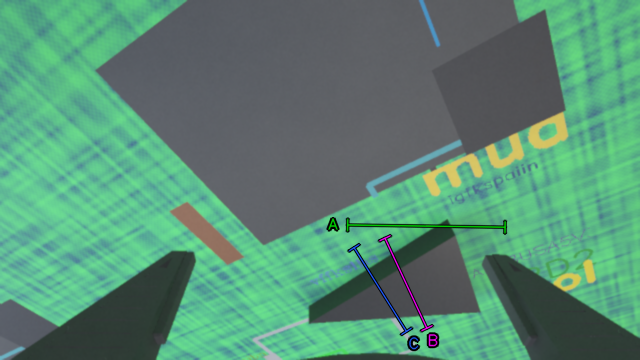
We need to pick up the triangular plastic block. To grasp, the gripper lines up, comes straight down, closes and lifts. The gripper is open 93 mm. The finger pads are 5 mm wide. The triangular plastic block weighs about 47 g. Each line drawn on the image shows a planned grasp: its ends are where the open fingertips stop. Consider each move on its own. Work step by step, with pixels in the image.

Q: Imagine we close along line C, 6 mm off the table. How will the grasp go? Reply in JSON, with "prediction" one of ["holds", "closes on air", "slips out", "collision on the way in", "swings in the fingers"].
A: Open fingertips: (354, 247) and (406, 331)
Way in: clear.
The fingers overlap it by 7 mm from their tips.
Width at the pads: 37 mm
Once gripped, the pads press on it about 20° from head-on.
Weight: about 47 g
Center of mass: (409, 285), 18 mm horizontally from the middle of where it's gripped
The pads can hold that.
Answer: {"prediction": "holds"}

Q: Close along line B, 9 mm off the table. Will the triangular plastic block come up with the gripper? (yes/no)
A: Open fingertips: (385, 238) and (426, 328)
Way in: clear.
The fingers overlap it by 5 mm from their tips.
Width at the pads: 49 mm
Once gripped, the pads press on it about 20° from head-on.
Weight: about 47 g
Center of mass: (409, 285), 1 mm horizontally from the middle of where it's gripped
The pads can hold that.
Answer: yes
